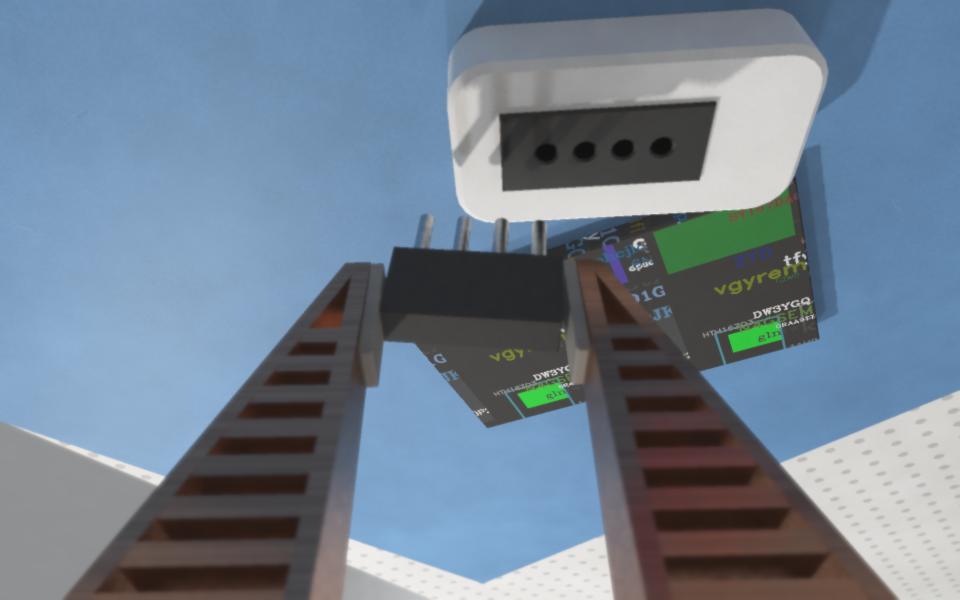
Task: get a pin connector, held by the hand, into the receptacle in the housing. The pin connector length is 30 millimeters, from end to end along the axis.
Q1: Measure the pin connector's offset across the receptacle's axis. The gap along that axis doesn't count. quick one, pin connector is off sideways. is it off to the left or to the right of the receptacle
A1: to the left
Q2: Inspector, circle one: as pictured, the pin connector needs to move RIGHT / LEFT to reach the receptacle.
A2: Right
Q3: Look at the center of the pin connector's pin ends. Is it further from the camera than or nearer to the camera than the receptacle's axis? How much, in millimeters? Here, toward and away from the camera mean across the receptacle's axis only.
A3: further, 8 mm
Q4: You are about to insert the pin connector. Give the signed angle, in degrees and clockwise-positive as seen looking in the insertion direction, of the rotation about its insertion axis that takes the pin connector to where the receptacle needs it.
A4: -3.2°
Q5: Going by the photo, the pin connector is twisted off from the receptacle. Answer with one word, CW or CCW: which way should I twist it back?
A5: CCW
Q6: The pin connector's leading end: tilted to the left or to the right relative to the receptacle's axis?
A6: right
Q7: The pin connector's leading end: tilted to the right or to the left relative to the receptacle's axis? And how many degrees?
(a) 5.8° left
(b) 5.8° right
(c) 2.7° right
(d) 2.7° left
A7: b
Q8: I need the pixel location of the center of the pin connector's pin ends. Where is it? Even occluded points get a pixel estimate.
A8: [483, 222]
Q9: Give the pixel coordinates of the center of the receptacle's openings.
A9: [604, 151]
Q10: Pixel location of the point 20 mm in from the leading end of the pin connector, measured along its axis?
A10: [475, 291]
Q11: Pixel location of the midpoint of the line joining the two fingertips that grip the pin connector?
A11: [473, 279]
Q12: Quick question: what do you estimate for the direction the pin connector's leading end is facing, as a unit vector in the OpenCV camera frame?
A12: [0.07, -0.74, 0.67]
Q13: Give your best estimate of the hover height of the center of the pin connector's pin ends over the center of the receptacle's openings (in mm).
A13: 8 mm
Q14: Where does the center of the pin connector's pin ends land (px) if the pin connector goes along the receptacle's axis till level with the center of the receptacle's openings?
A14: [482, 199]
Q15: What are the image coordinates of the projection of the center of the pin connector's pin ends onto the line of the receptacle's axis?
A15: [609, 173]
